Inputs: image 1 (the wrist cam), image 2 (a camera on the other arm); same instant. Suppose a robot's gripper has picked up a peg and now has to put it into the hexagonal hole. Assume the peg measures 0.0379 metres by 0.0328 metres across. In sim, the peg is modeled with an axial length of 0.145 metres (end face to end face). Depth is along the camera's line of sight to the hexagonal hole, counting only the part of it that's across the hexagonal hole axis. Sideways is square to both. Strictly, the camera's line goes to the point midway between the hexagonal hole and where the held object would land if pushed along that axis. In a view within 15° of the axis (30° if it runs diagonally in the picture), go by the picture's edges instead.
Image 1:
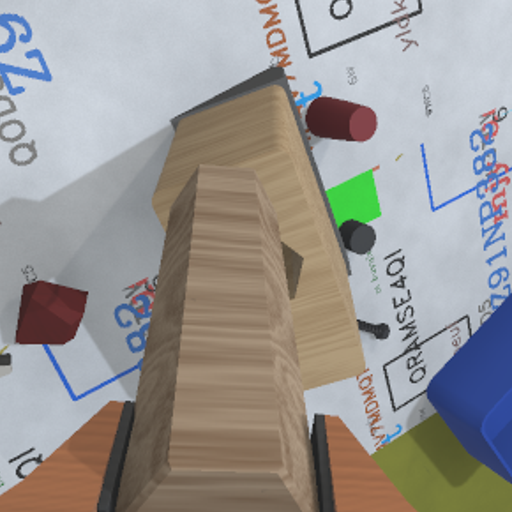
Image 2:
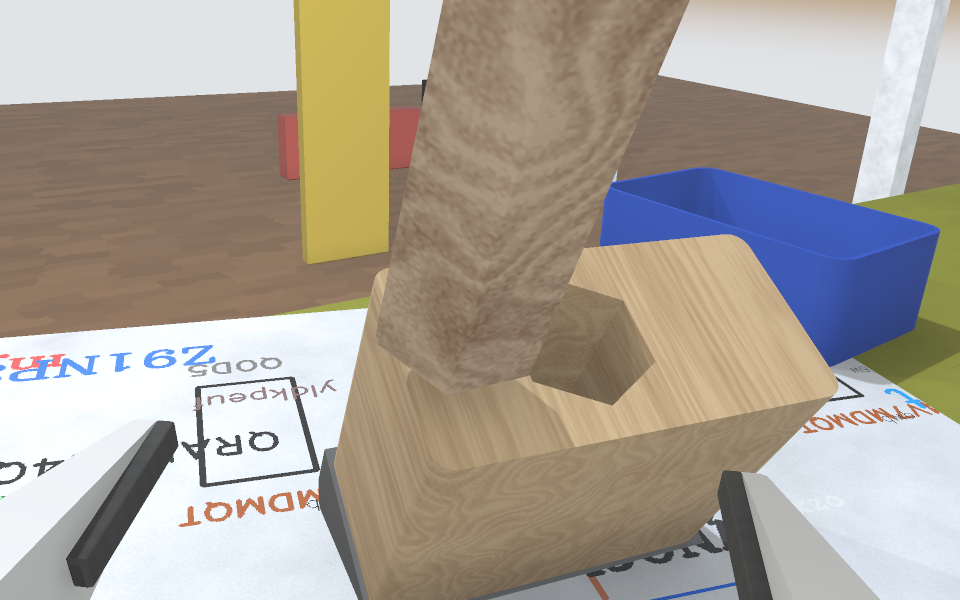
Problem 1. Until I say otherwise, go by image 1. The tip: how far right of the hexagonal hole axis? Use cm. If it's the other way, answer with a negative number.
-1.5
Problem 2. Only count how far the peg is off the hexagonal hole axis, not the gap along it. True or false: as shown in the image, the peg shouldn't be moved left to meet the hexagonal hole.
True
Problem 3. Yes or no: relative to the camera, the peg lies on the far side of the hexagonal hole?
No
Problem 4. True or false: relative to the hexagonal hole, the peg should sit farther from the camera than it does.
True
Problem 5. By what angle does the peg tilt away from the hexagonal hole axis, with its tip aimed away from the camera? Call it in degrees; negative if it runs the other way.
1
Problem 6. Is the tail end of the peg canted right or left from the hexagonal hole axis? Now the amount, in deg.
right, 3°
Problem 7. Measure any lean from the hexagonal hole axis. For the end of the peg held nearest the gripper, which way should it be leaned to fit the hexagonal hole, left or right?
left
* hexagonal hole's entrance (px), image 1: (258, 272)
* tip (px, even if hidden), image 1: (224, 209)
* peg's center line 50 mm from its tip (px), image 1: (223, 276)
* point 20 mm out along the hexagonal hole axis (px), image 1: (258, 298)
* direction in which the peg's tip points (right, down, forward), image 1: [-0.07, -0.53, 0.84]
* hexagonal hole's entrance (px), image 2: (580, 338)
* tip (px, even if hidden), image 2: (456, 328)
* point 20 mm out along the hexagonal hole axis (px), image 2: (609, 285)
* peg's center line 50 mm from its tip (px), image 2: (513, 143)
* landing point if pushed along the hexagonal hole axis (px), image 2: (445, 358)
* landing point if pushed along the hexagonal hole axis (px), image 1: (225, 196)
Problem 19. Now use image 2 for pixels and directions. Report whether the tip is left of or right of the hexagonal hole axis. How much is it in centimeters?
left, 2.6 cm
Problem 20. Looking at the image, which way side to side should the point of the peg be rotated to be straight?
Left
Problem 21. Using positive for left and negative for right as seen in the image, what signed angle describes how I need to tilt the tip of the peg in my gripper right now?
2°
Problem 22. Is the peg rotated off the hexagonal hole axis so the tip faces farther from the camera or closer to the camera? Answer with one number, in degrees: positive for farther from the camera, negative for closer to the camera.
-2
